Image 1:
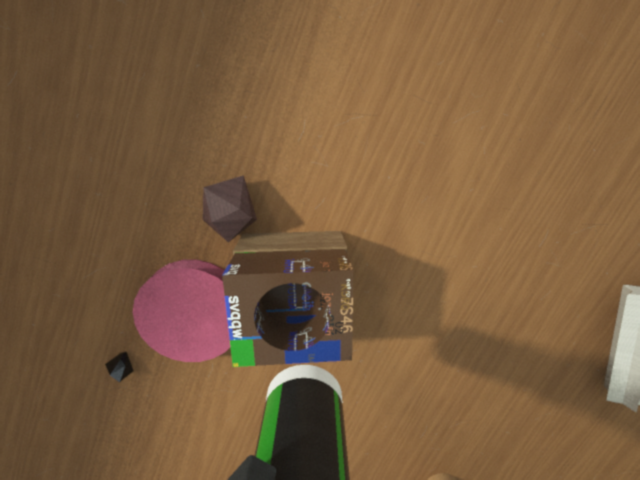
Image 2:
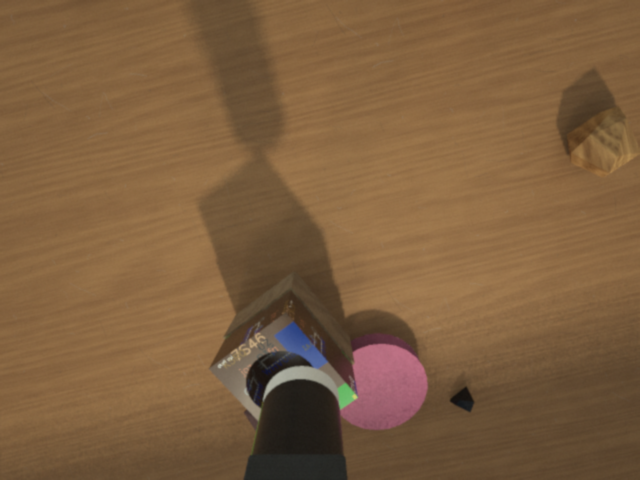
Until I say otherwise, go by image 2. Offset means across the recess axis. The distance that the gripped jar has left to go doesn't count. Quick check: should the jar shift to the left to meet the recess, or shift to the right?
It should shift to the left.

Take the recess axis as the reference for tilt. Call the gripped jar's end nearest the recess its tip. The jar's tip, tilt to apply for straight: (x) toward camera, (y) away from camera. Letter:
y

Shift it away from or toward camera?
Away

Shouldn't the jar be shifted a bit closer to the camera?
No

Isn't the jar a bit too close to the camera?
Yes
